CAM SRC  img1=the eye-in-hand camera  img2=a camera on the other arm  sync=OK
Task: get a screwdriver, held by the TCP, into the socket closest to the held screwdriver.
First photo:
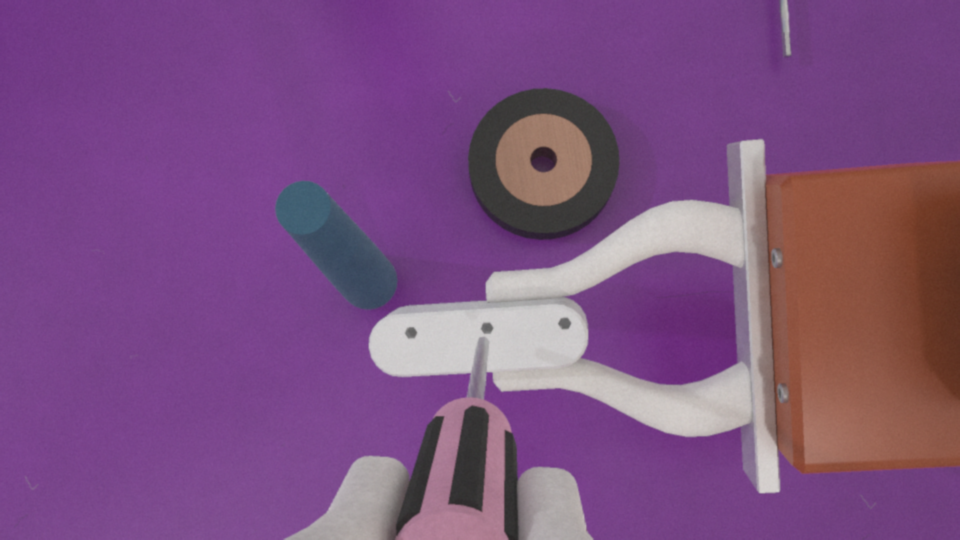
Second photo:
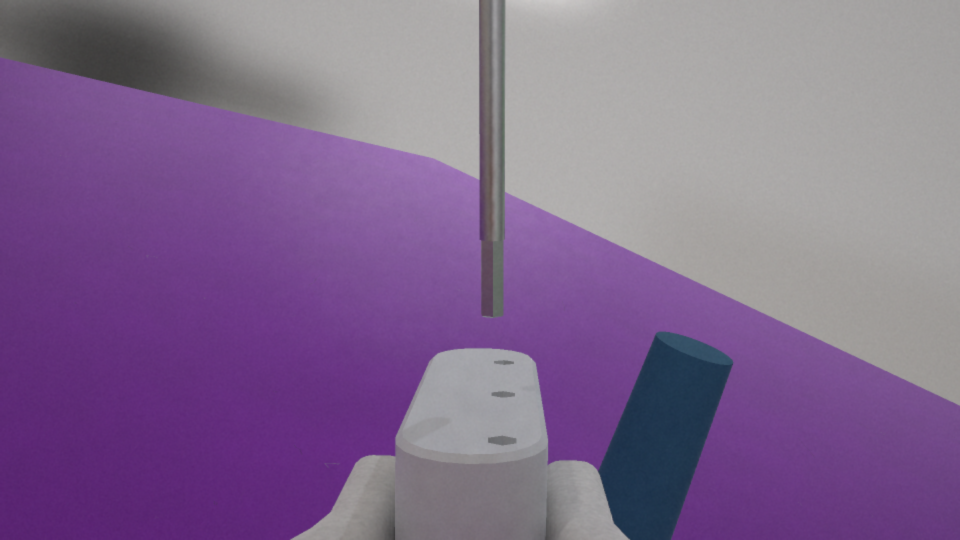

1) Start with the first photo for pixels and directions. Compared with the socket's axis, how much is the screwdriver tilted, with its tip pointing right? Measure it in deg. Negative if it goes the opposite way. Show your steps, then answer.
Tip at [483, 342]
50 mm back along its center line: [475, 395]
If it were straight, that would be at [454, 392]
The difference has a component of 21.5 px right
At about 5.18 px/mm, that's 21.5 / 5.18 = 4.2 mm
Its tail end leans asin(4.2 / 50) = 5° that way, so its tip points left
Answer: -5
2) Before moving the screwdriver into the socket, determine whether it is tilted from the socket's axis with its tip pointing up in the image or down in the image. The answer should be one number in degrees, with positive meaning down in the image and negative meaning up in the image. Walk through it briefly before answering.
Tip at [483, 342]
50 mm back along its center line: [475, 395]
If it were straight, that would be at [454, 392]
The difference has a component of 2.7 px down in the image
At about 5.11 px/mm, that's 2.7 / 5.11 = 0.5 mm
Its tail end leans asin(0.5 / 50) = 1° that way, so its tip points up in the image
Answer: -1
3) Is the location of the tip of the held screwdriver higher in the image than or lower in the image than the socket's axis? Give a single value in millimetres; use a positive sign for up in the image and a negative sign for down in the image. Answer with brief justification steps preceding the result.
Tip at [483, 342], socket at [487, 328]
Gap along the axis ≈ 10.4 mm
Pushed straight in, it lands at [487, 334]
Its miss has a component of 6.2 px down in the image
Scale that way ≈ 3.76 px/mm
Offset = 6.2 / 3.76 = 1.6 mm
Answer: -1.6
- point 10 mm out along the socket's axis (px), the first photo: [482, 335]
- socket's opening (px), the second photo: [503, 394]
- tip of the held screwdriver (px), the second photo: [492, 315]
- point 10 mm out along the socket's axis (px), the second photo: [504, 319]
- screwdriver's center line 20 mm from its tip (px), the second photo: [492, 160]
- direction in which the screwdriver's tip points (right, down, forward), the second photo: [0.00, 0.98, 0.18]
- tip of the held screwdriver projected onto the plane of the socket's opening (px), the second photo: [490, 394]
